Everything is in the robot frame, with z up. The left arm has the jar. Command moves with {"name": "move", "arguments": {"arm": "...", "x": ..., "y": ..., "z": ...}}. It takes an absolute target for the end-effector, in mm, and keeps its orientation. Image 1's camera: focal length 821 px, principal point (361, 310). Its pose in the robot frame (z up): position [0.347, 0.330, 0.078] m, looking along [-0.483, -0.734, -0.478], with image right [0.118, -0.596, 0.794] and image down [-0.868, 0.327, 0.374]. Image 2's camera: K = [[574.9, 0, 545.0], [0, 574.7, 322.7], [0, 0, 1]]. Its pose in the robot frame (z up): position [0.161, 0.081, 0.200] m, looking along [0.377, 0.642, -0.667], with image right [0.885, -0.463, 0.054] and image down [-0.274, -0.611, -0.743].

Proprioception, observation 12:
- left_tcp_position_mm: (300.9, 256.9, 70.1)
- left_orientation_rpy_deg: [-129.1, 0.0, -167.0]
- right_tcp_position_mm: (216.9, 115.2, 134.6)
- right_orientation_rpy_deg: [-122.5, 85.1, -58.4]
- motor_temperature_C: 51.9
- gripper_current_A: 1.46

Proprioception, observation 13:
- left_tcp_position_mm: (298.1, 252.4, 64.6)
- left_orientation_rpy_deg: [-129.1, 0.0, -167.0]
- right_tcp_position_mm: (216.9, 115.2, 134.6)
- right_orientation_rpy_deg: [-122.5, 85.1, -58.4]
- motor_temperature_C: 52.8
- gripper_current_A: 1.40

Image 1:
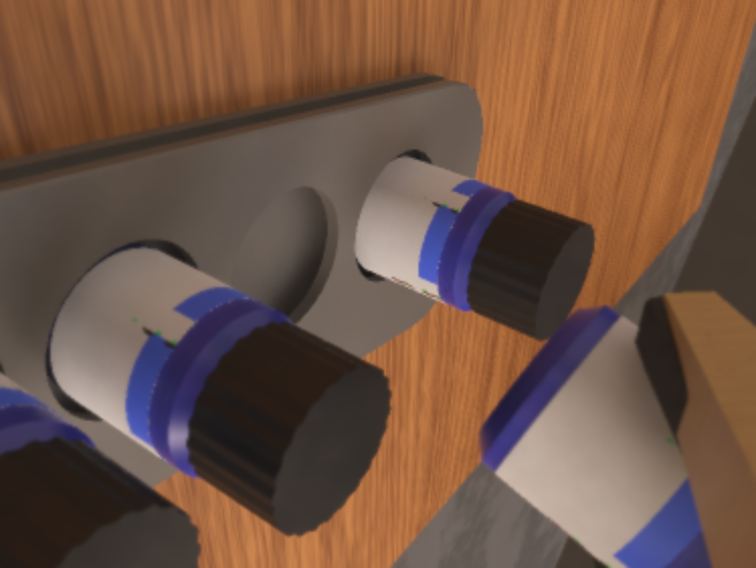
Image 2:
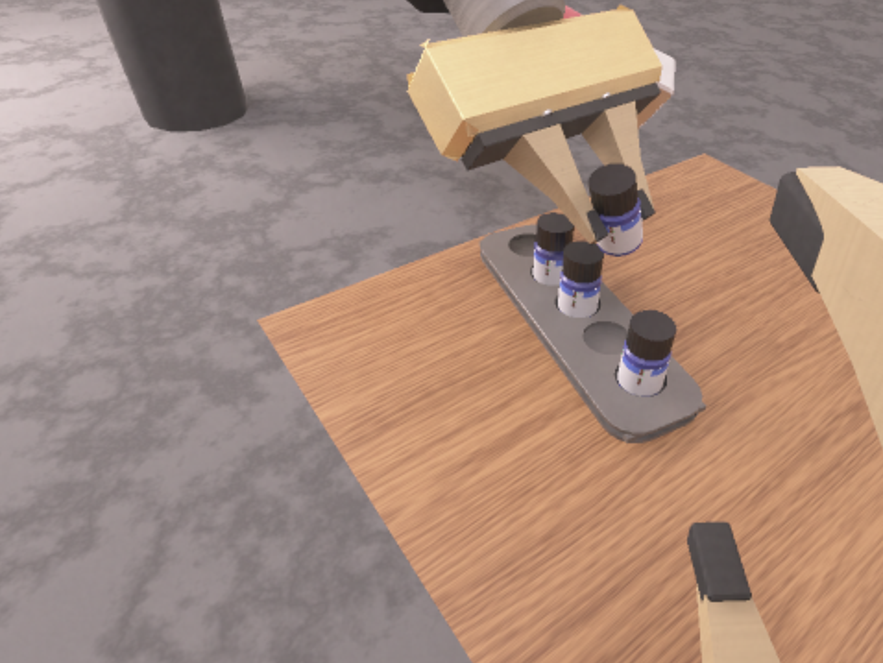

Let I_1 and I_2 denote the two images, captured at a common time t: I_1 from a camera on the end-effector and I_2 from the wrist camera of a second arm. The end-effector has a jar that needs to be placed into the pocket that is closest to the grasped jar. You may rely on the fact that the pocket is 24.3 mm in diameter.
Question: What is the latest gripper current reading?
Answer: 1.40 A

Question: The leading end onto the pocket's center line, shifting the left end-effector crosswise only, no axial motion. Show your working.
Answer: Now at (298.1, 252.4, 64.6)
Move by (-9.2, -13.7, 0.0)
x: 298.1 - 9.2 = 288.9
y: 252.4 - 13.7 = 238.7
z: 64.6 + 0.0 = 64.6
Final answer: {"name": "move", "arguments": {"arm": "left", "x": 288.9, "y": 238.7, "z": 64.6}}

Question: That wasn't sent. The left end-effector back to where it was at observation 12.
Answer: {"name": "move", "arguments": {"arm": "left", "x": 300.9, "y": 256.9, "z": 70.1}}

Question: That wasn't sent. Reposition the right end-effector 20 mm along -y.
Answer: {"name": "move", "arguments": {"arm": "right", "x": 216.9, "y": 95.2, "z": 134.6}}
